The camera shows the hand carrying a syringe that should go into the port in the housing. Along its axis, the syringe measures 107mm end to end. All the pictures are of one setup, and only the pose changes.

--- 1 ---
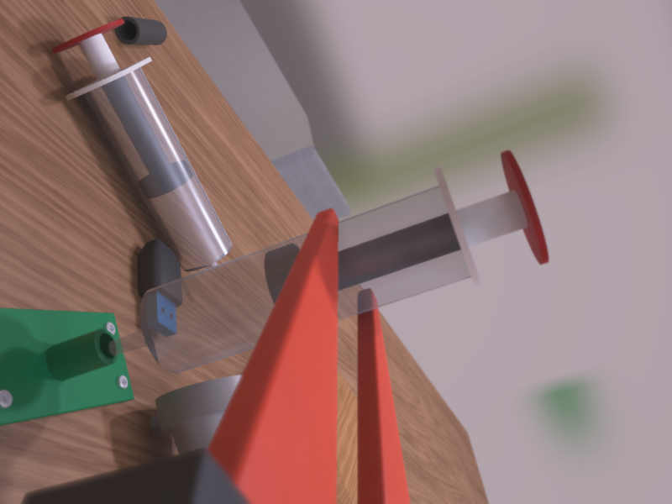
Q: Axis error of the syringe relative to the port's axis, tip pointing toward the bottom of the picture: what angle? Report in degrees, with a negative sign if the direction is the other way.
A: 0
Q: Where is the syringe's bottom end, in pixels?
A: [113, 348]
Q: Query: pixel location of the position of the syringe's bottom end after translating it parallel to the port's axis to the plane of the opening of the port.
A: [106, 350]
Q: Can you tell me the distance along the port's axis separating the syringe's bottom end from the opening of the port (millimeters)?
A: 2

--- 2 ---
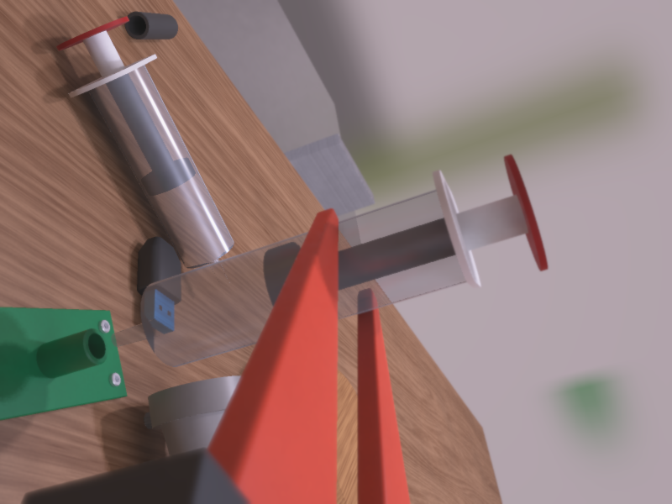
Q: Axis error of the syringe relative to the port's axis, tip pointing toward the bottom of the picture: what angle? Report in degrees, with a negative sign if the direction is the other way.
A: 0
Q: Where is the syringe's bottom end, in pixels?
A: [115, 340]
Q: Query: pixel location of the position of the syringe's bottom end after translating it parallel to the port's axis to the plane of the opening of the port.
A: [97, 345]
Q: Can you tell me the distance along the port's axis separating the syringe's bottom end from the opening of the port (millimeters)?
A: 6

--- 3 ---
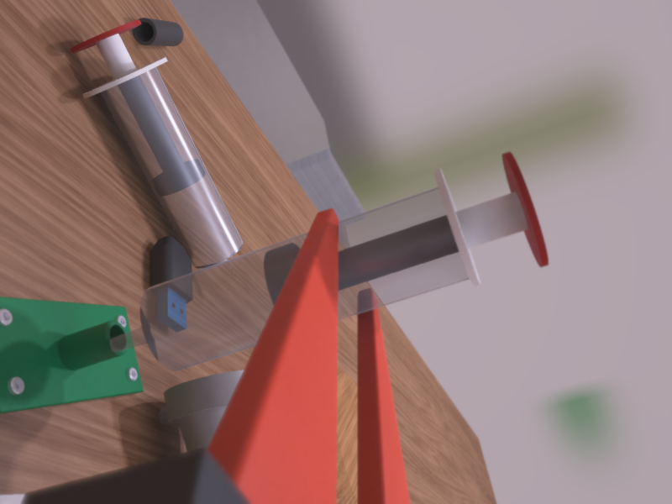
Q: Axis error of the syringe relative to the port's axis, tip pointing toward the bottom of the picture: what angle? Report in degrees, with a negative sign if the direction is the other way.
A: 0
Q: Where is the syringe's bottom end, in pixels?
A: [114, 345]
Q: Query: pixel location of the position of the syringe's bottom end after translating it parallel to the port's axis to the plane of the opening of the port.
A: [110, 346]
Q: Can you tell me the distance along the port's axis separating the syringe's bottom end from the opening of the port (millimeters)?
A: 1

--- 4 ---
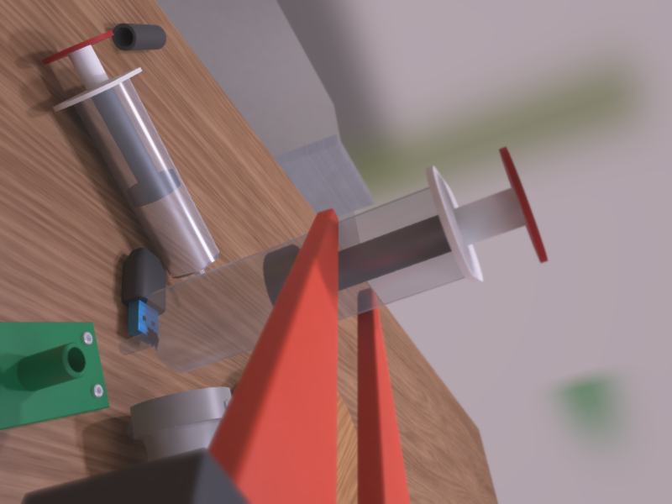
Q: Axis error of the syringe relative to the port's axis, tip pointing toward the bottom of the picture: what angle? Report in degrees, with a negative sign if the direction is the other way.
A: 2
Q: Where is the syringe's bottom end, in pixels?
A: [123, 348]
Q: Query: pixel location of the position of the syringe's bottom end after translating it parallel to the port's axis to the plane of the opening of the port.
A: [79, 362]
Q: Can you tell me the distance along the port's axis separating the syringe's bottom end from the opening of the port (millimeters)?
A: 14

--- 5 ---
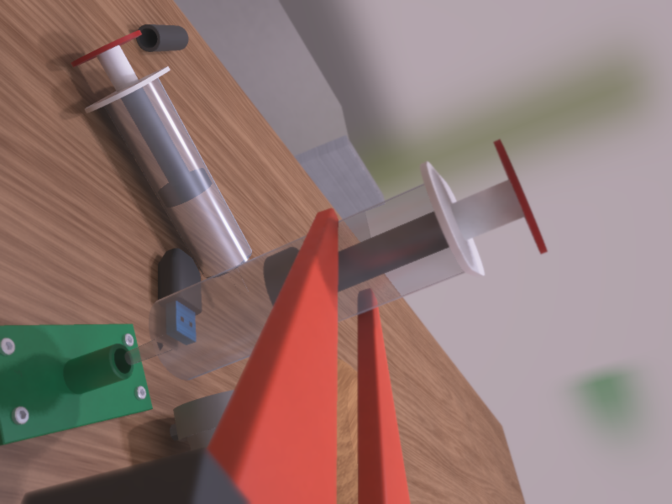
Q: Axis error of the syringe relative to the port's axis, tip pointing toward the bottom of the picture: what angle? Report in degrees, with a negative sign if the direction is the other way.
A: 3
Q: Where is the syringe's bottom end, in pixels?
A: [129, 358]
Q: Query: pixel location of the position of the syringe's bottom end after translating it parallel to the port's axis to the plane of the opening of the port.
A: [125, 359]
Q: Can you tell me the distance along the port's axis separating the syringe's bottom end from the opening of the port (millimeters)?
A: 1

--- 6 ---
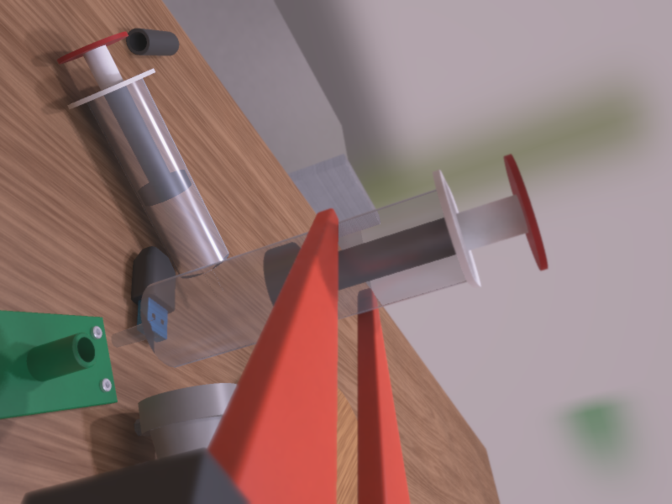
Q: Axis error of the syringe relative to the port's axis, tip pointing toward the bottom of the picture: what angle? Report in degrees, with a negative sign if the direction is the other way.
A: 0
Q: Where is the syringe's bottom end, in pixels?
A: [115, 340]
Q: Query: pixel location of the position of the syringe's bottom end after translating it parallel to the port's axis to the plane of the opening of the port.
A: [82, 350]
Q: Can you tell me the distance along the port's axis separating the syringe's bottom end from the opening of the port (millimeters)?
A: 10
